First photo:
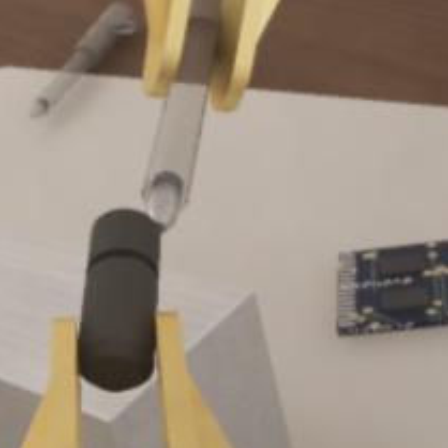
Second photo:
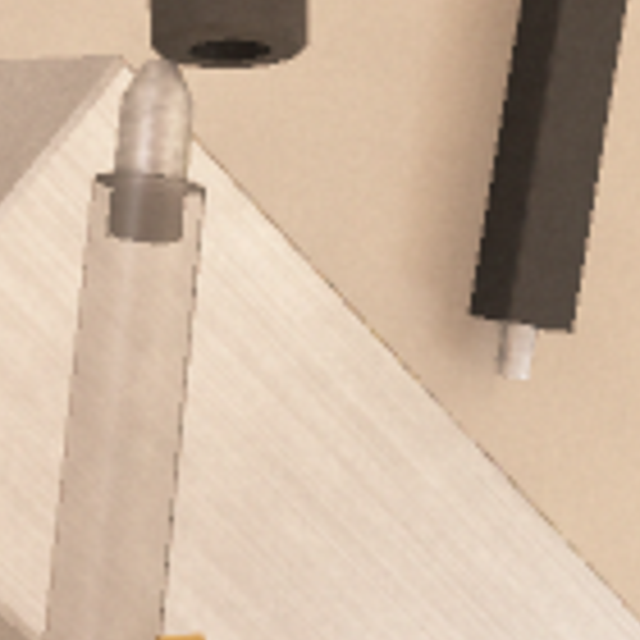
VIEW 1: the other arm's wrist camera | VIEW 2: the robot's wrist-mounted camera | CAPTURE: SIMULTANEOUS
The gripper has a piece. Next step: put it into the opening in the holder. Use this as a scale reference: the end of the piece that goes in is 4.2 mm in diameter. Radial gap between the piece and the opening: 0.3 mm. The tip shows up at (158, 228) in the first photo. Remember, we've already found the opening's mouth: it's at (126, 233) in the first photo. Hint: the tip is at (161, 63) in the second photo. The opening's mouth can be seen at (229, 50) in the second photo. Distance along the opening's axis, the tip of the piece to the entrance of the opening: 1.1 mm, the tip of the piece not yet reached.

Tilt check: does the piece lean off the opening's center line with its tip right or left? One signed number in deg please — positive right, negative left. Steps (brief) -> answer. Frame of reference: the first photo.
Tip at (158, 228)
50 mm back along its center line: (198, 40)
If it were straight, that would be at (168, 26)
The difference has a component of 30.9 px right
At about 6.12 px/mm, that's 30.9 / 6.12 = 5.0 mm
Its back end leans asin(5.0 / 50) = 6° that way, so its tip points left
So: -6
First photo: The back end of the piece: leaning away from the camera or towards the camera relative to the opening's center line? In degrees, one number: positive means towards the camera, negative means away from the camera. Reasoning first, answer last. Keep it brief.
Tip at (158, 228)
50 mm back along its center line: (198, 40)
If it were straight, that would be at (168, 26)
The difference has a component of 11.1 px away from the camera
At about 5.2 px/mm, that's 11.1 / 5.2 = 2.1 mm
Its back end leans asin(2.1 / 50) = 2° that way, so its tip points towards the camera
So: -2
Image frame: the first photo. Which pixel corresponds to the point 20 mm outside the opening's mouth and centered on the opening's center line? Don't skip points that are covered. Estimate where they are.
(134, 140)
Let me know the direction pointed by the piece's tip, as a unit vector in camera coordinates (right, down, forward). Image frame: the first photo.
[-0.15, 0.55, -0.82]
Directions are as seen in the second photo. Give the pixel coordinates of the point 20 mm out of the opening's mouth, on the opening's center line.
(234, 399)
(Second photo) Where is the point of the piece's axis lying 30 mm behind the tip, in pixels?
(106, 597)
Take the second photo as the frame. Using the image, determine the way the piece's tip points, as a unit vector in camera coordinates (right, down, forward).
[0.10, -0.98, 0.17]
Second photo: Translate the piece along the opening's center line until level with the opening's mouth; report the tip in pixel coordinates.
(161, 45)
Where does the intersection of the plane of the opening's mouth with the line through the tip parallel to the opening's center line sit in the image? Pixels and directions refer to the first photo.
(158, 233)
